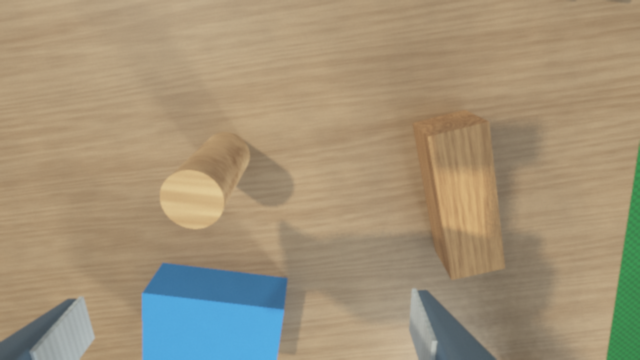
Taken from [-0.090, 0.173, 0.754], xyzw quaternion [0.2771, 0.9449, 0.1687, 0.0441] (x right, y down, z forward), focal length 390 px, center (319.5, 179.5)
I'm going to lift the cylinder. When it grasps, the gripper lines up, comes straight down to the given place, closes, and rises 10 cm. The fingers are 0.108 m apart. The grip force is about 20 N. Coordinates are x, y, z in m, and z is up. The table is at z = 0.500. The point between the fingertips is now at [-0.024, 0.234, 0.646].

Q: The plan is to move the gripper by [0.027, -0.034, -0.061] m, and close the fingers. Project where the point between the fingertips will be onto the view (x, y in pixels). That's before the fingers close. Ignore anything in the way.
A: [182, 203]

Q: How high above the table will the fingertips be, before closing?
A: 0.085 m

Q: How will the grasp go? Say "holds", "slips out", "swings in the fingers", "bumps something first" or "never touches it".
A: never touches it
